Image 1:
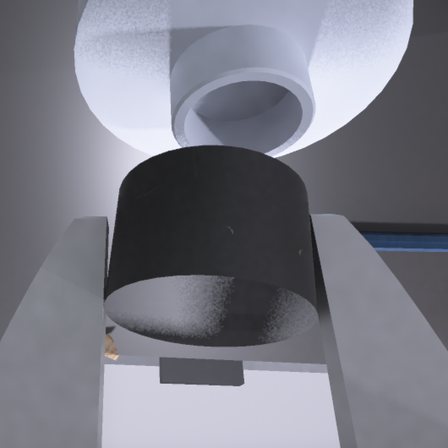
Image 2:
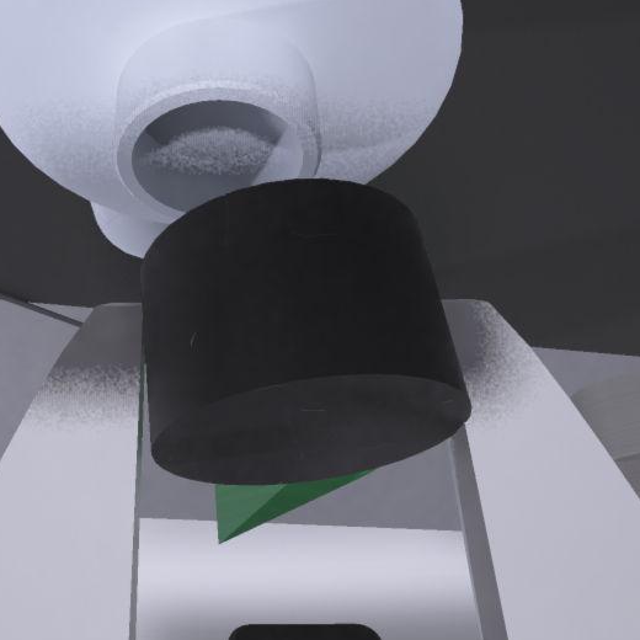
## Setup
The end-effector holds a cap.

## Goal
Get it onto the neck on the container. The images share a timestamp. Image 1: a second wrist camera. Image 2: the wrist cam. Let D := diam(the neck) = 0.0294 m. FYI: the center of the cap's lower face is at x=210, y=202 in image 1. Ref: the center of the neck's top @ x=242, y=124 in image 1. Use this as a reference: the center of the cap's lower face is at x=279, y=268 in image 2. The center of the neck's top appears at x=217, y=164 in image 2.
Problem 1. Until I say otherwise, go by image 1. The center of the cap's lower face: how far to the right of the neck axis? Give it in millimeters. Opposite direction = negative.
-7.7
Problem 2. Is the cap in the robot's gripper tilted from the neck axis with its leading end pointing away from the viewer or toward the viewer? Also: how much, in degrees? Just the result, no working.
Away, 1.2 deg
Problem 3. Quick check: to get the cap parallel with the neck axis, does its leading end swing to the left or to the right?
Left
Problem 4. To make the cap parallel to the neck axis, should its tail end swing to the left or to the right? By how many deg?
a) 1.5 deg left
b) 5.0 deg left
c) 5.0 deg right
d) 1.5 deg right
c
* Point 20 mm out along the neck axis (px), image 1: x=252, y=206
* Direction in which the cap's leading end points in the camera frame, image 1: [0.09, -0.88, 0.47]
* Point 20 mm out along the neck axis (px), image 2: x=219, y=285
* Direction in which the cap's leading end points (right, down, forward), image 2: [-0.09, -0.88, 0.47]
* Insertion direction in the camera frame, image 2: [0.00, -0.88, 0.47]
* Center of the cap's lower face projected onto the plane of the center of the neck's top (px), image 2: x=271, y=157
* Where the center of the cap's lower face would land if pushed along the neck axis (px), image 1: x=204, y=128
